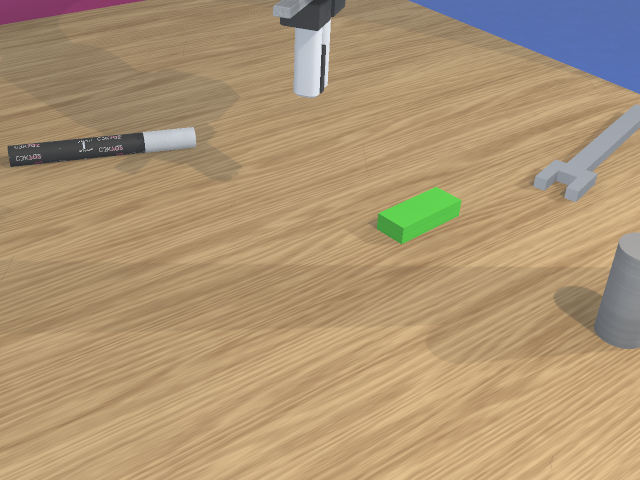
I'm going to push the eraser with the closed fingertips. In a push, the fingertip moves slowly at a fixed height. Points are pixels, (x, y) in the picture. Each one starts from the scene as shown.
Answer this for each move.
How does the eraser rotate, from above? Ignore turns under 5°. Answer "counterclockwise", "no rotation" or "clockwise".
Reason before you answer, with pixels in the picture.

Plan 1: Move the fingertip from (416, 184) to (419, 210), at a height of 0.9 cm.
Center of mass: (419, 214)
The line of the push goes through the center of mass.
The fingertip meets that side 44° from head-on, so it slides along it, and the force ends up left of the center of mass.
That turns it clockwise.
Answer: clockwise

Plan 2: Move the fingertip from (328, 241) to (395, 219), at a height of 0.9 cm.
Center of mass: (419, 214)
The line of the push goes through the center of mass.
That leaves almost no lever to turn it.
Answer: no rotation

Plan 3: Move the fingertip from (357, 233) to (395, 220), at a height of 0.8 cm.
Center of mass: (419, 214)
The line of the push goes through the center of mass.
That leaves almost no lever to turn it.
Answer: no rotation

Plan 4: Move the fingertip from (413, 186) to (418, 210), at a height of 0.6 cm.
Center of mass: (419, 214)
The line of the push goes through the center of mass.
The fingertip meets that side 41° from head-on, so it slides along it, and the force ends up left of the center of mass.
That turns it clockwise.
Answer: clockwise

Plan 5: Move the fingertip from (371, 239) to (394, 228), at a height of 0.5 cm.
Center of mass: (419, 214)
The line of the push goes through the center of mass.
That leaves almost no lever to turn it.
Answer: no rotation

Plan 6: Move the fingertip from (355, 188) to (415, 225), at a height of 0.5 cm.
Center of mass: (419, 214)
Looking along the push, its line passes 1.0 cm right of the center of mass.
Pushing on the right turns it counterclockwise.
Answer: counterclockwise

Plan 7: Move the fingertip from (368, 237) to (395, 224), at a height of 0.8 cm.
Center of mass: (419, 214)
The line of the push goes through the center of mass.
That leaves almost no lever to turn it.
Answer: no rotation

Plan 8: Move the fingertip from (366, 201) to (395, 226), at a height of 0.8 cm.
Center of mass: (419, 214)
Looking along the push, its line passes 2.5 cm right of the center of mass.
Pushing on the right turns it counterclockwise.
Answer: counterclockwise
